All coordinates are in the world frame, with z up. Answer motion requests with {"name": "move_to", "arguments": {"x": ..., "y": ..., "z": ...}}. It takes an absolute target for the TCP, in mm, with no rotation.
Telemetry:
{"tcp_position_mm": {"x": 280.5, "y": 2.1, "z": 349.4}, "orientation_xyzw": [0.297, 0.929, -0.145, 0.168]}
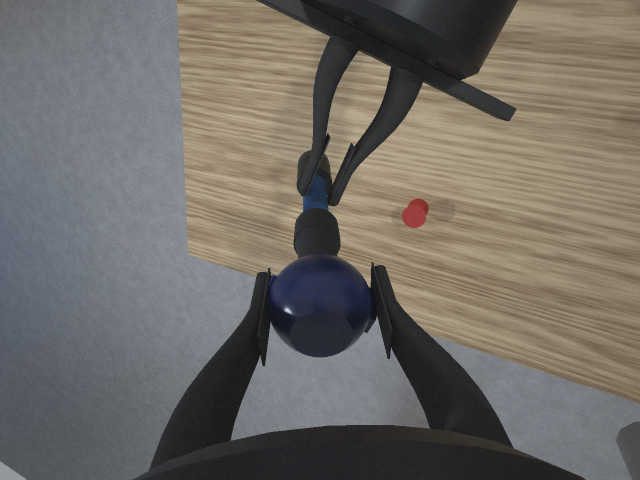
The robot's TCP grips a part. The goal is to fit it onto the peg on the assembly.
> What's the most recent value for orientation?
[0.297, 0.929, -0.145, 0.168]
